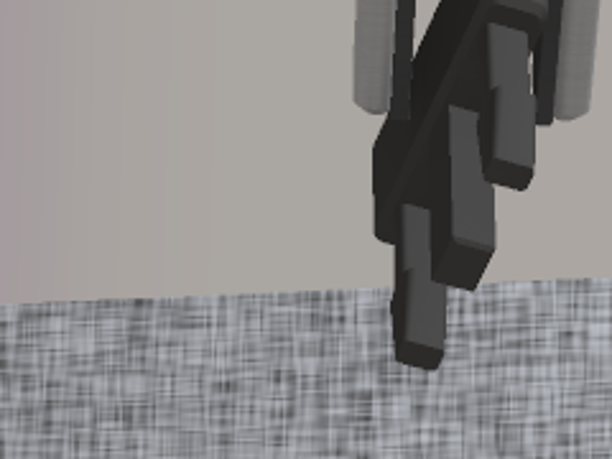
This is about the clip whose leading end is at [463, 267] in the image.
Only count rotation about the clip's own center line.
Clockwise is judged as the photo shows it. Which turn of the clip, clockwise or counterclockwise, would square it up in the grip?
Counterclockwise

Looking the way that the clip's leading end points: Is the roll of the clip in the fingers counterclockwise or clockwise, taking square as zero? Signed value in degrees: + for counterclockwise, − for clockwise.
+17

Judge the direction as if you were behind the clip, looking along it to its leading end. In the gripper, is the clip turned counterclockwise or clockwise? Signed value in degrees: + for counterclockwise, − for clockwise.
+17

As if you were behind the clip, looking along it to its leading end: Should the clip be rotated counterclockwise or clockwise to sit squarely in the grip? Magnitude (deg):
17 degrees clockwise
